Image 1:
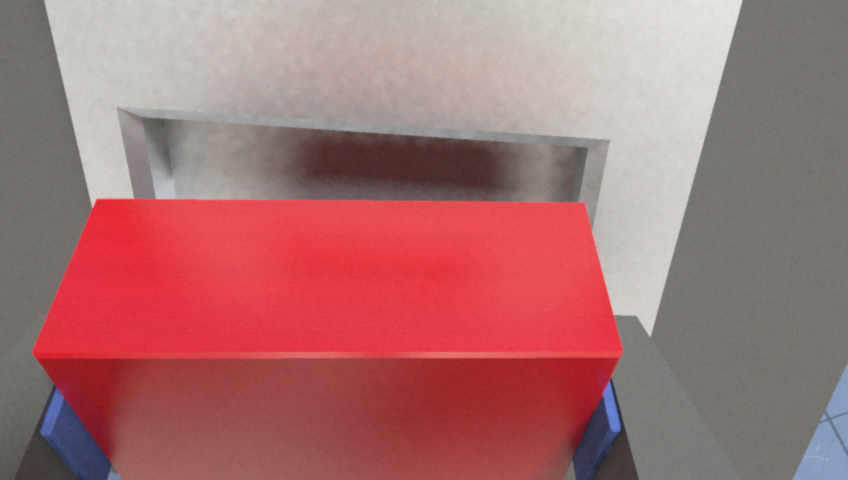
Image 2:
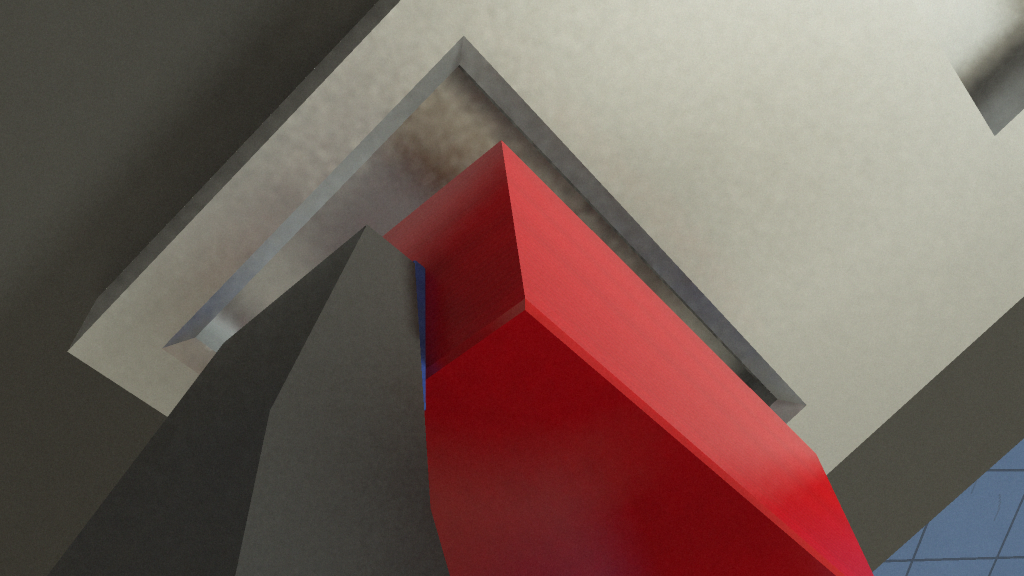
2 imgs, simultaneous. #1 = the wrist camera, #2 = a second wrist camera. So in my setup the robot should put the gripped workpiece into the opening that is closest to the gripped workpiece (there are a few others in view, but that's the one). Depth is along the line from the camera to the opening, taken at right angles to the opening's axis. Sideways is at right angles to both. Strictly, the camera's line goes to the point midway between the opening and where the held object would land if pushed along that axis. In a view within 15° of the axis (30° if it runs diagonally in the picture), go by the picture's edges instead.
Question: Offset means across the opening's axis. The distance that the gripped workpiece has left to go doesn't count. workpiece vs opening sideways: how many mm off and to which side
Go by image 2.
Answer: 1 mm, right

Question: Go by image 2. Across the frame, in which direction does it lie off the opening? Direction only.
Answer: right

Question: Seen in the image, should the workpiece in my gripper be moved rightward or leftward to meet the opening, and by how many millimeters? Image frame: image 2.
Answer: Leftward, 1 mm

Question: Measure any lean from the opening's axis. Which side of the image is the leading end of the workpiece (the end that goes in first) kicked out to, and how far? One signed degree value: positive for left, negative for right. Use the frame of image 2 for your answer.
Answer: -14.5°

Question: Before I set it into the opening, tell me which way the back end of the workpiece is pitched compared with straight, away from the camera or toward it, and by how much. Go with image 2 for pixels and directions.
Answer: Away from the camera by 11.5°
